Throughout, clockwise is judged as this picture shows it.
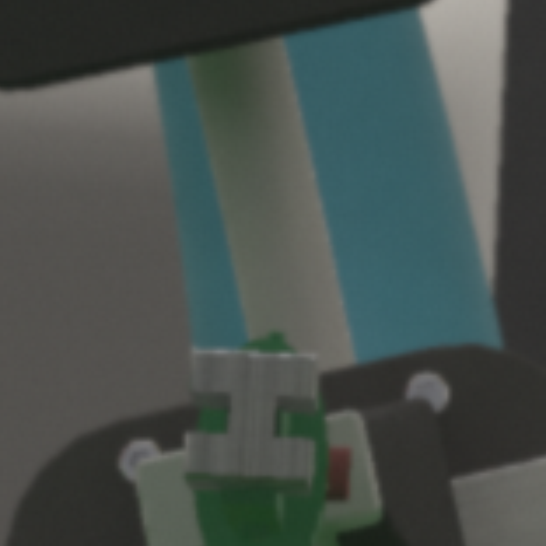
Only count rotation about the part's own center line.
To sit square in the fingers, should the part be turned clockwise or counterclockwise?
Counterclockwise
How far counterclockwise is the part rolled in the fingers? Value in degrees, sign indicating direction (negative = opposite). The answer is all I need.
-16
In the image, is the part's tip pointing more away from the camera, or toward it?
Toward
